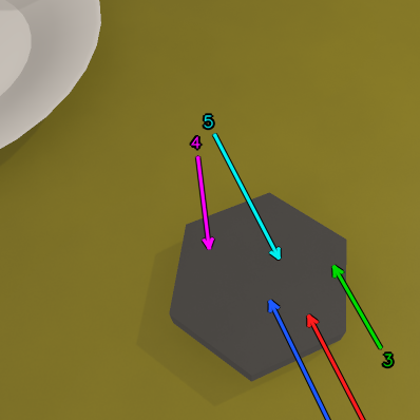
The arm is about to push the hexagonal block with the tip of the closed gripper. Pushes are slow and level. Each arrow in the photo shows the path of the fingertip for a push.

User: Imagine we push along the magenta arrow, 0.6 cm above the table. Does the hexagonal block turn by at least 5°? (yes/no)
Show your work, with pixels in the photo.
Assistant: The push goes from [197, 157] to [209, 247].
In the photo, it goes mostly down.
The center of mass is at [261, 280].
The push's line passes left of the center of mass.
Pushing down, left of the center of mass, turns it counterclockwise.
Answer: yes
